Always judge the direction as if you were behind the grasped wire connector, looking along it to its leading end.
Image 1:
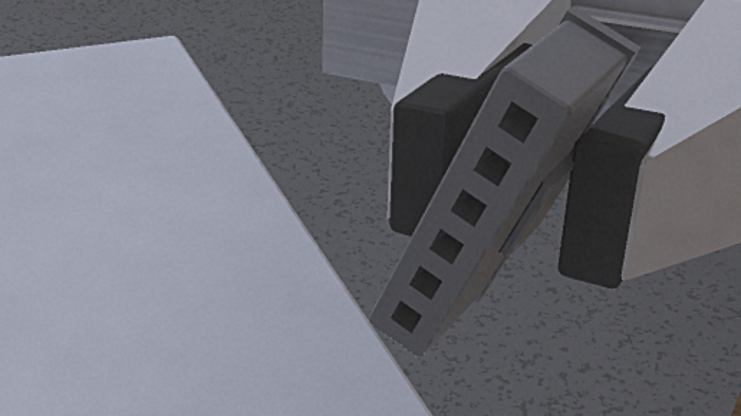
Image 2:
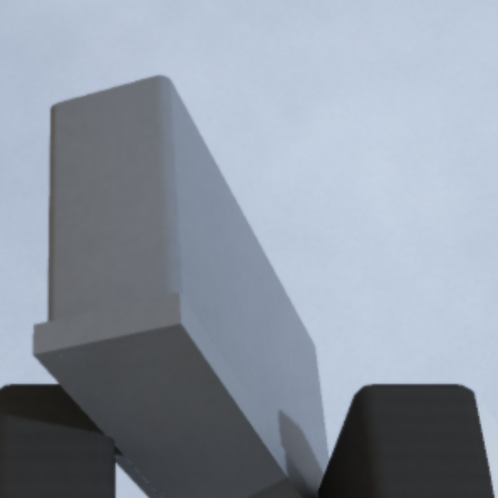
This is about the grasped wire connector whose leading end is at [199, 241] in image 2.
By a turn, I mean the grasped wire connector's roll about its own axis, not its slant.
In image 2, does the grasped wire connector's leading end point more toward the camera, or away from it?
Away
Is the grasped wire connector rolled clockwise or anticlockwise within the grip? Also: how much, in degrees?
Anticlockwise, 23°
